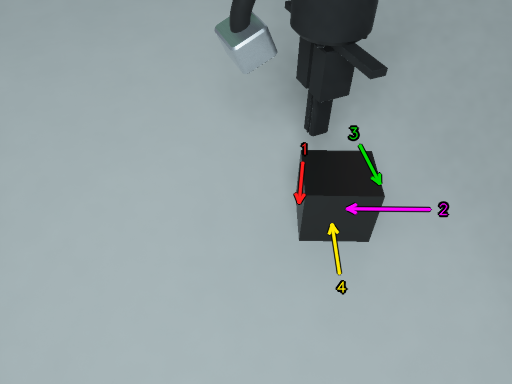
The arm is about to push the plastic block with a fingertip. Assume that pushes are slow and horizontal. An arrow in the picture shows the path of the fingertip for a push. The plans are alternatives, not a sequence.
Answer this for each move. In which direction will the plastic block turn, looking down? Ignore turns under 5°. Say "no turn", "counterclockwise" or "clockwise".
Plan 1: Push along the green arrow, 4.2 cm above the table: clockwise
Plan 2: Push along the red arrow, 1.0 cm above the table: counterclockwise
